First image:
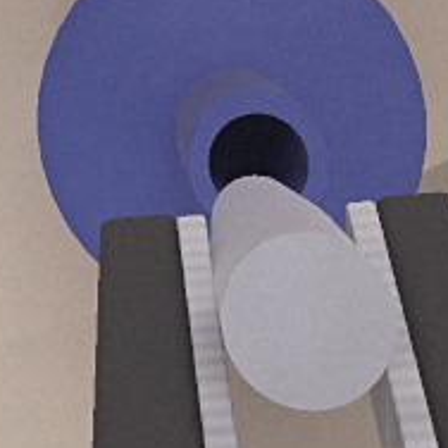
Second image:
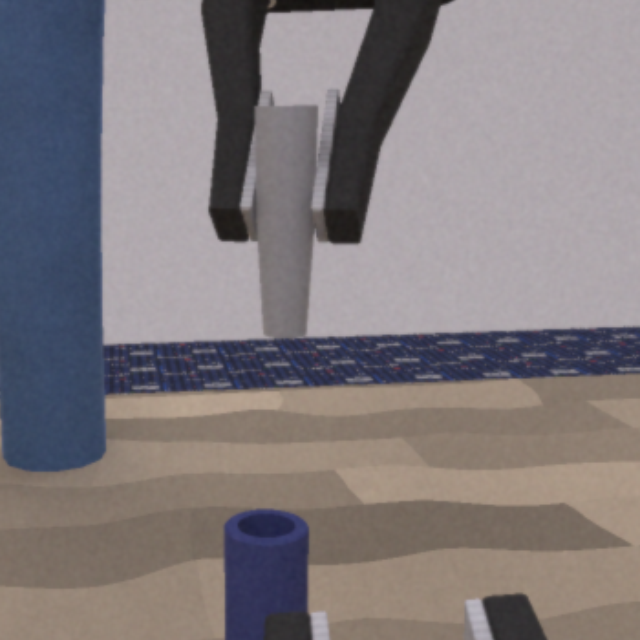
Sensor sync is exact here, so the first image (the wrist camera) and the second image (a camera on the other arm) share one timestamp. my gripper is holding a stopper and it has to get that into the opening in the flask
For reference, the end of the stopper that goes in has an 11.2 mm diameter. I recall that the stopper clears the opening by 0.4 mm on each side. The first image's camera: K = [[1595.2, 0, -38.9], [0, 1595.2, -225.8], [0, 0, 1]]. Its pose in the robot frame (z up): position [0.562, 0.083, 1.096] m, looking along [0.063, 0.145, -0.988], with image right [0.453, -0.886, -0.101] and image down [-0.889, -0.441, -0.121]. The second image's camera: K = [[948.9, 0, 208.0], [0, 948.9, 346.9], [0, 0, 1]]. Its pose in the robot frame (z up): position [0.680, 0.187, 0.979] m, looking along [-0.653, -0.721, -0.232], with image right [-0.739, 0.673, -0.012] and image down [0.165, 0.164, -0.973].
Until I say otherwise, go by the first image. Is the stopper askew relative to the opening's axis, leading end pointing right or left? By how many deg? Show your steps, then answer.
Leading end at (256, 221)
30 mm back along its center line: (288, 282)
If it were straight, that would be at (288, 282)
The difference has a component of 0.0 px right
At about 13.27 px/mm, that's 0.0 / 13.27 = 0.0 mm
Its tail end leans asin(0.0 / 30) = 0° that way
Final answer: 0°
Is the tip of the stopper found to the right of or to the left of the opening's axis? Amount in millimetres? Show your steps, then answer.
Leading end at (256, 221), opening at (258, 163)
Gap along the axis ≈ 40.8 mm
Pushed straight in, it lands at (229, 168)
Its miss has a component of 29.7 px left
Scale that way ≈ 8.42 px/mm
Offset = 29.7 / 8.42 = 3.5 mm
Final answer: Left, 3.5 mm
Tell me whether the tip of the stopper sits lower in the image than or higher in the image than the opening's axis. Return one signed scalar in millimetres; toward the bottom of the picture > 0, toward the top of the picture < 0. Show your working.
Leading end at (256, 221), opening at (258, 163)
Gap along the axis ≈ 40.8 mm
Pushed straight in, it lands at (229, 168)
Its miss has a component of 5.2 px toward the bottom of the picture
Scale that way ≈ 8.5 px/mm
Offset = 5.2 / 8.5 = 0.6 mm
Final answer: 0.6
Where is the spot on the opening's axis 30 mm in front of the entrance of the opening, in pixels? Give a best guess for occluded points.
(283, 199)
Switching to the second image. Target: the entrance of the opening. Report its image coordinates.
(266, 525)
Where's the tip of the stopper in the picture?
(284, 333)
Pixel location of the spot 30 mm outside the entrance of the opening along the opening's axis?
(266, 385)
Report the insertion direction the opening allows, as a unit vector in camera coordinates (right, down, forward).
[0.01, 0.97, 0.23]
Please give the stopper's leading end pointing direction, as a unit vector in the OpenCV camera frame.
[0.01, 0.97, 0.23]
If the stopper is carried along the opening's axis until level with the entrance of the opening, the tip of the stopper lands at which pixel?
(283, 526)
